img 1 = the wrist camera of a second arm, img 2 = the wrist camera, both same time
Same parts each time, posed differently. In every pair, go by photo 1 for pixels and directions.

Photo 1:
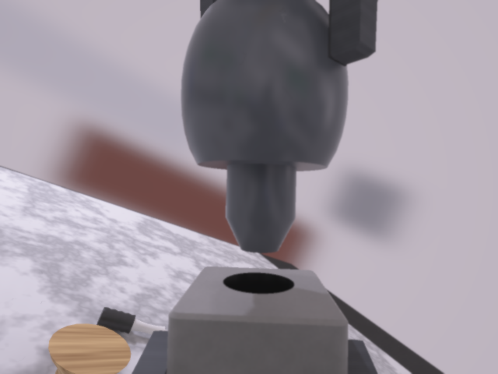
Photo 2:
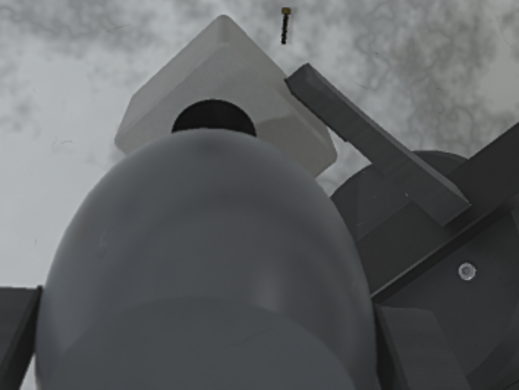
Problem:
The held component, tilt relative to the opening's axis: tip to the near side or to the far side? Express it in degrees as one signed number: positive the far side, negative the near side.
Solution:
0
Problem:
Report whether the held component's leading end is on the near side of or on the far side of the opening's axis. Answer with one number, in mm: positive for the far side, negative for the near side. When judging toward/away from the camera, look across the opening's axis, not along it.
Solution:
0
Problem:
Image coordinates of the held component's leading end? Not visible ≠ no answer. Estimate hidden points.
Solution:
[259, 249]
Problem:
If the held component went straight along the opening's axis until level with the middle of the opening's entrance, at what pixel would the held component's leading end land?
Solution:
[258, 281]

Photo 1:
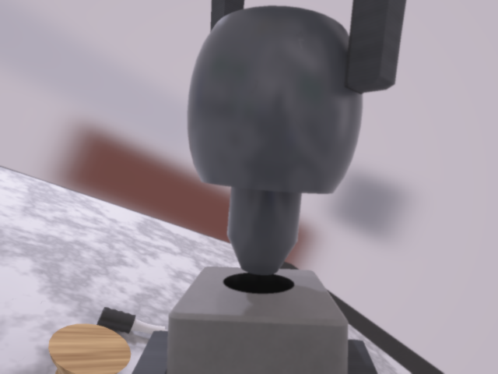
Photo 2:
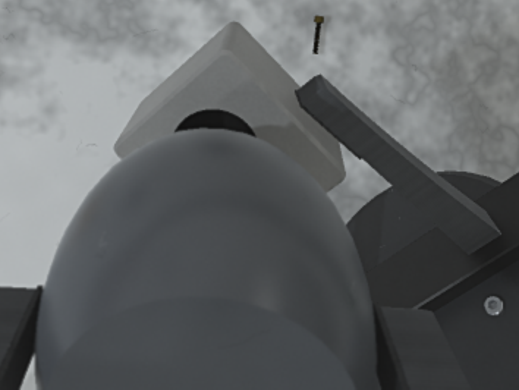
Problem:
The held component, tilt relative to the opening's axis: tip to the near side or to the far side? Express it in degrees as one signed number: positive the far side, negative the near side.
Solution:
+4
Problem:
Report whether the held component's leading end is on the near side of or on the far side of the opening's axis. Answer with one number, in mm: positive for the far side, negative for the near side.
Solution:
0
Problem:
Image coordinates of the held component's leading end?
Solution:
[259, 268]
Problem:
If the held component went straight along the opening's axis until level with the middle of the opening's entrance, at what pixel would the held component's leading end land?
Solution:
[258, 281]
